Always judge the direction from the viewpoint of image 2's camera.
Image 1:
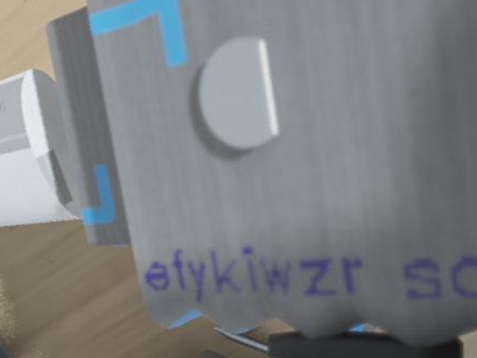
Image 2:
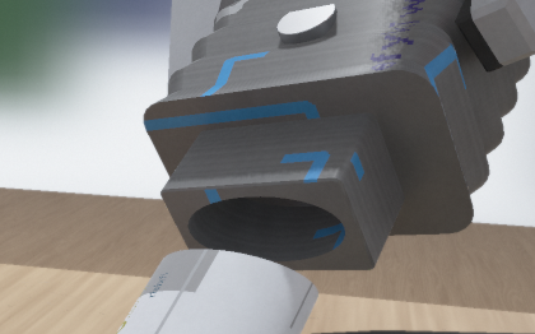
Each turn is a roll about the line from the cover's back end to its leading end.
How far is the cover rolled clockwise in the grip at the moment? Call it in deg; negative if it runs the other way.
15
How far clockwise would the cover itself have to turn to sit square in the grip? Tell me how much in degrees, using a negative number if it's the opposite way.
-15
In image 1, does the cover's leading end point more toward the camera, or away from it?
Away
